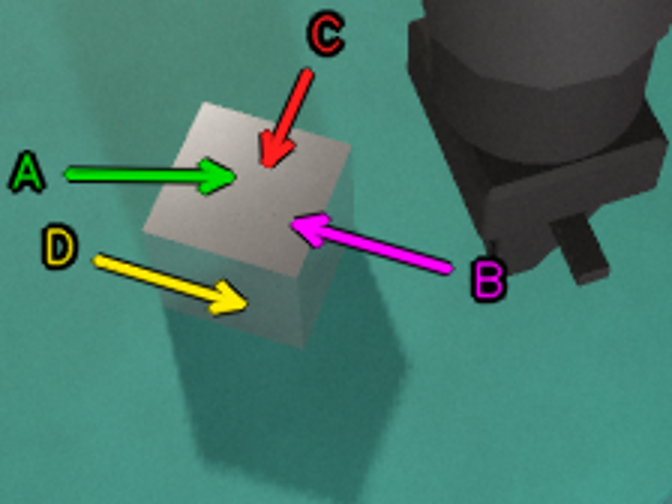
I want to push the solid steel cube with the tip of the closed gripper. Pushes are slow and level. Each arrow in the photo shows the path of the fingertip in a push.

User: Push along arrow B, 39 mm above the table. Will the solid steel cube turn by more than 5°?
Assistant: No.
